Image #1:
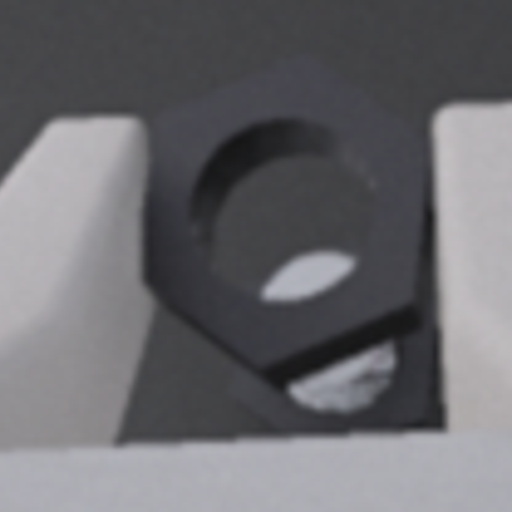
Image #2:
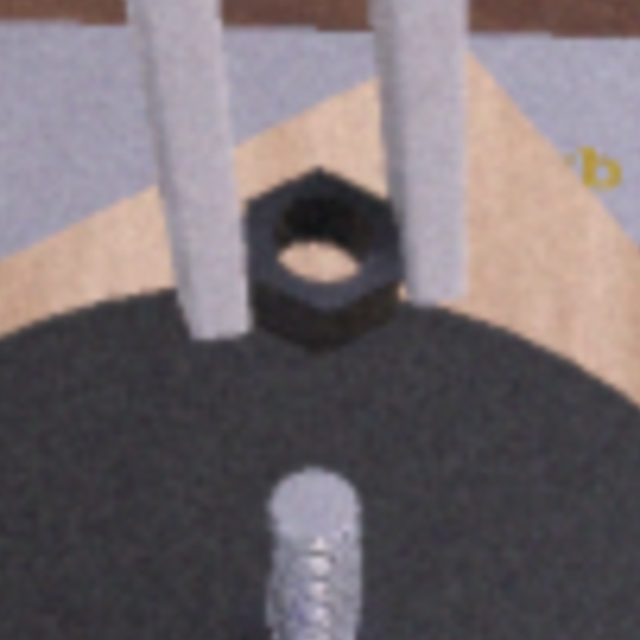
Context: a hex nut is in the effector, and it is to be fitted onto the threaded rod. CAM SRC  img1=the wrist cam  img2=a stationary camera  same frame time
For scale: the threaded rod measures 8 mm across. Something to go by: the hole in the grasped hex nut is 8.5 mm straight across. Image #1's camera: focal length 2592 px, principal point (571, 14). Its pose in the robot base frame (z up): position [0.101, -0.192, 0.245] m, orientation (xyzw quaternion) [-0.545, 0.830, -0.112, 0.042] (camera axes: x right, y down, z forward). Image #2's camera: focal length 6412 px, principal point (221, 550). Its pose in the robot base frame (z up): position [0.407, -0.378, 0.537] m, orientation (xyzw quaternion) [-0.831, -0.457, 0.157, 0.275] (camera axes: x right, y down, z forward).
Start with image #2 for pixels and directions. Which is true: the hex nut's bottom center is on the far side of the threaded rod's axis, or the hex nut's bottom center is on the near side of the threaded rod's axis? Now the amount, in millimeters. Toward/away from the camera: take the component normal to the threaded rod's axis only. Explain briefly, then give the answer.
Bottom at (315, 286), threaded rod at (314, 504)
Gap along the axis ≈ 29.9 mm
Pushed straight on, it lands at (314, 504)
Its miss has a component of 0.8 px to the near side
Scale that way ≈ 9.18 px/mm
Offset = 0.8 / 9.18 = 0.1 mm
Final answer: Near side, 0.1 mm
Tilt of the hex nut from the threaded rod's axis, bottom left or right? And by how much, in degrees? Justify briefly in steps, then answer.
Bottom at (315, 286)
10 mm back along its center line: (326, 215)
If it were straight, that would be at (315, 208)
The difference has a component of 10.9 px right
At about 12.12 px/mm, that's 10.9 / 12.12 = 0.9 mm
Its rear end leans asin(0.9 / 10) = 5° that way, so its bottom points left
Final answer: Left, 5 degrees
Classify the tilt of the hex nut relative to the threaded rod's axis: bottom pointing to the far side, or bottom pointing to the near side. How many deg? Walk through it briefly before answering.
Bottom at (315, 286)
10 mm back along its center line: (326, 215)
If it were straight, that would be at (315, 208)
The difference has a component of 6.2 px to the near side
At about 9.4 px/mm, that's 6.2 / 9.4 = 0.7 mm
Its rear end leans asin(0.7 / 10) = 4° that way, so its bottom points to the far side
Final answer: Far side, 4 degrees
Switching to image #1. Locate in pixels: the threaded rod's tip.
(325, 317)
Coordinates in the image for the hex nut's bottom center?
(301, 241)
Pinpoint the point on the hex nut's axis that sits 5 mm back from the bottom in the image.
(287, 216)
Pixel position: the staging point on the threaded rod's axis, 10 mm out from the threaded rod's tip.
(318, 295)
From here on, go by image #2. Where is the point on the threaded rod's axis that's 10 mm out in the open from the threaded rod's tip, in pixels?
(314, 433)
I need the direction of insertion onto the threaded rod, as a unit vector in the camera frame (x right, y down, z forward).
[0.01, 0.60, 0.80]
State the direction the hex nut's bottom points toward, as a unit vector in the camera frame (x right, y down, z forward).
[-0.08, 0.54, 0.84]
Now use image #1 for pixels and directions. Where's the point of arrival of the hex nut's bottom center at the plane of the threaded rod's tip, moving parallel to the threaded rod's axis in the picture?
(325, 315)
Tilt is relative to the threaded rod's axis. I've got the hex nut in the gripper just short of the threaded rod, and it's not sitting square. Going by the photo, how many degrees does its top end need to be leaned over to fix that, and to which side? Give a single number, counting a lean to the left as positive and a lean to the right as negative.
-4°
